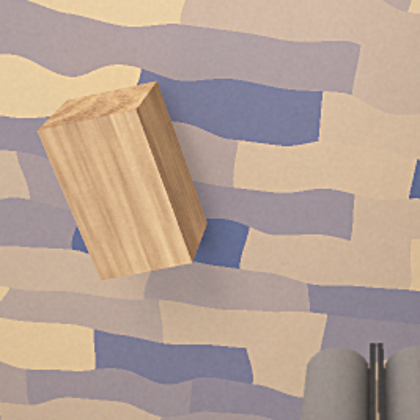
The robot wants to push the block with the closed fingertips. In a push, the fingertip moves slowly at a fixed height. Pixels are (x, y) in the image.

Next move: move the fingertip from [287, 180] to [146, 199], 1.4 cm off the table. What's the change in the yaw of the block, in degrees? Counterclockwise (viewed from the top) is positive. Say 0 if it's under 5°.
-28
